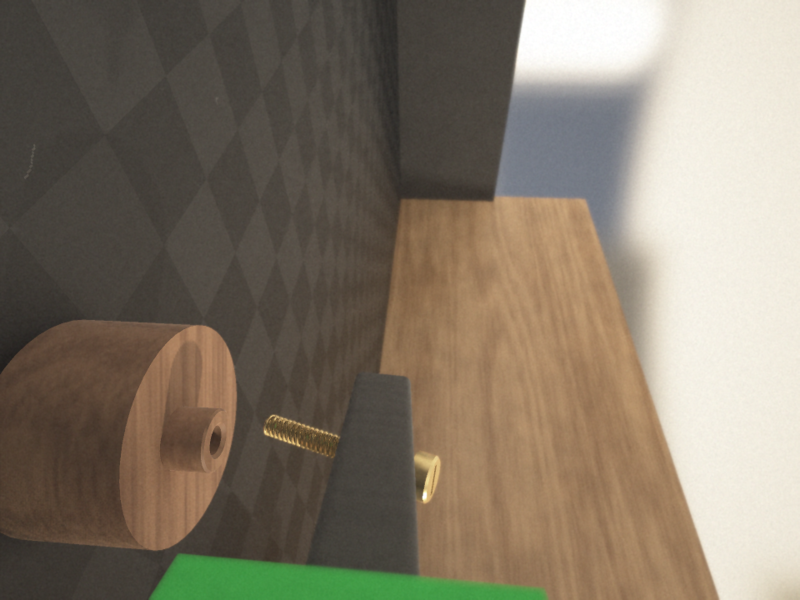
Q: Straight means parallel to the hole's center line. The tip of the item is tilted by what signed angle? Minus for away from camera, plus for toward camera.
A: -14°

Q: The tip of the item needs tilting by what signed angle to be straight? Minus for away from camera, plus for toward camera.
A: +14°

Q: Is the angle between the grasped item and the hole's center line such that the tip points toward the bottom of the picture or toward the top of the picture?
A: up

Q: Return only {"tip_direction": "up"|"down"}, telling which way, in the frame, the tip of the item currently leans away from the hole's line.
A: {"tip_direction": "up"}

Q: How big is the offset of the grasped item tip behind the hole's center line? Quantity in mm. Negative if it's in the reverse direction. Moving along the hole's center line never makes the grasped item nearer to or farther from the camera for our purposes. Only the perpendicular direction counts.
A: -2.6

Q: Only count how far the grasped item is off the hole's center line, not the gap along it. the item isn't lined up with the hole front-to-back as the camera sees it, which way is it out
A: forward, toward the camera

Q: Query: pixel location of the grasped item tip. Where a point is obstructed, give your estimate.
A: [269, 424]

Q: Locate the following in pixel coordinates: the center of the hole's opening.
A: [218, 440]

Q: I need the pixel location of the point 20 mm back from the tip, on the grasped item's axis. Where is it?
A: [363, 456]

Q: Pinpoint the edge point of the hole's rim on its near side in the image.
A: [212, 440]

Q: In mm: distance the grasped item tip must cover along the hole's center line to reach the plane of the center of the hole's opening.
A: 10.5 mm

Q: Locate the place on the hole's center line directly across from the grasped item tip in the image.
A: [271, 443]

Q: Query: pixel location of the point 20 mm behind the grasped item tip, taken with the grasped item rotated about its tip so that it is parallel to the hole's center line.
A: [374, 431]

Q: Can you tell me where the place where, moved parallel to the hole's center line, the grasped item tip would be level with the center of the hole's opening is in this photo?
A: [215, 421]
